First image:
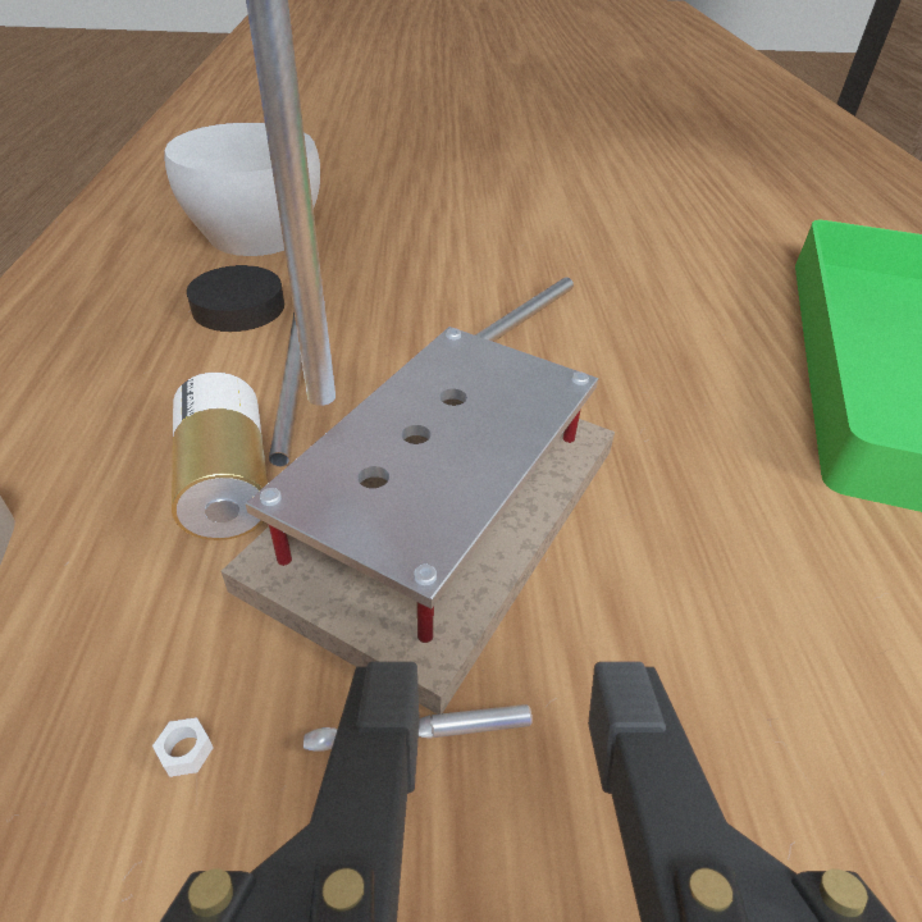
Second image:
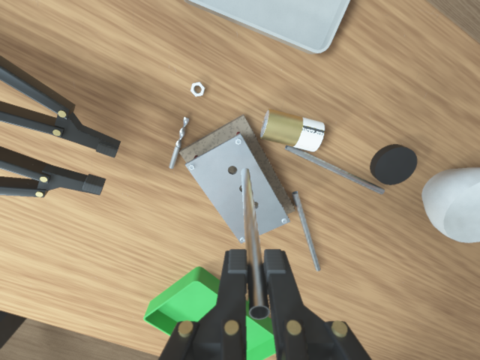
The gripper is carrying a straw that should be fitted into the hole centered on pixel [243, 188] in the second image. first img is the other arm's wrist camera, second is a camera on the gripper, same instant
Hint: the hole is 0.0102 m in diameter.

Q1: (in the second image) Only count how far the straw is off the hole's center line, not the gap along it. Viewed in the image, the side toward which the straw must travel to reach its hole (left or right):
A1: Left
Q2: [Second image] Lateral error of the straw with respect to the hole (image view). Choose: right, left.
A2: Right
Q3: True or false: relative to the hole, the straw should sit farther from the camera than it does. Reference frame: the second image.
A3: True
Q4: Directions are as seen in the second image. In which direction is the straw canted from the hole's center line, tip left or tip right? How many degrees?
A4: 1° left
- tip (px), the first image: (321, 396)
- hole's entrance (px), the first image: (416, 434)
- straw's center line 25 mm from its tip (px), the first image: (311, 324)
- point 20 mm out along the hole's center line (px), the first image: (415, 387)
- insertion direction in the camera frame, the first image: [-0.03, 0.73, 0.68]
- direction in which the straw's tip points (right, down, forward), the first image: [-0.03, 0.74, 0.67]
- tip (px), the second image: (245, 172)
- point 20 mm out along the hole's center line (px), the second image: (244, 197)
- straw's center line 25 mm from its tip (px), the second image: (246, 183)
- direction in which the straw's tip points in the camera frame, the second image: [-0.02, -0.43, 0.90]
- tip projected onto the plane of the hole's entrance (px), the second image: (245, 161)
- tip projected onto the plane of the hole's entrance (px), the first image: (330, 461)
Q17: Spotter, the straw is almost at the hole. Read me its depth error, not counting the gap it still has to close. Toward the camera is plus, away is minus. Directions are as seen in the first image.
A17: +11.0 mm
